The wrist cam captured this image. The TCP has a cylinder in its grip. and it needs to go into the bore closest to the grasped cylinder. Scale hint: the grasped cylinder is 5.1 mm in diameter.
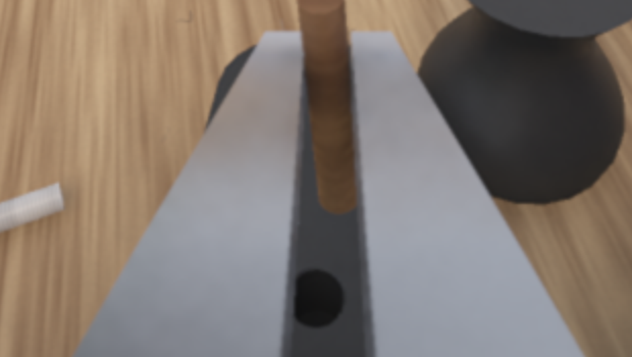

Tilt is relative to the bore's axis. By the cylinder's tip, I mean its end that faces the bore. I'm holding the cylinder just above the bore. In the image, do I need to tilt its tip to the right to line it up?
No
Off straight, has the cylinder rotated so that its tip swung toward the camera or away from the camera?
Toward the camera
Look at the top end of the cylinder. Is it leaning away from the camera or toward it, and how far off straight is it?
Away from the camera, 6 degrees
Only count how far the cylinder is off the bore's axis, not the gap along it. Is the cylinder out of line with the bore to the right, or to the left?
right
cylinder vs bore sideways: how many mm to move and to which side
2.9 mm, left
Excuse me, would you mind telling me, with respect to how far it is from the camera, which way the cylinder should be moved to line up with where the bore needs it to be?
Nearer the camera
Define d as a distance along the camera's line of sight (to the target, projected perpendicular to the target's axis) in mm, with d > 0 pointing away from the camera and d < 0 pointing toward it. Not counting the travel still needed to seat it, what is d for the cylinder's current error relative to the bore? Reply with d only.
4.8
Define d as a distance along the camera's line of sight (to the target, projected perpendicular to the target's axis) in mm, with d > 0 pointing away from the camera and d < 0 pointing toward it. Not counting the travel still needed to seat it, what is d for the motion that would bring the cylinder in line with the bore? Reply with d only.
-4.8
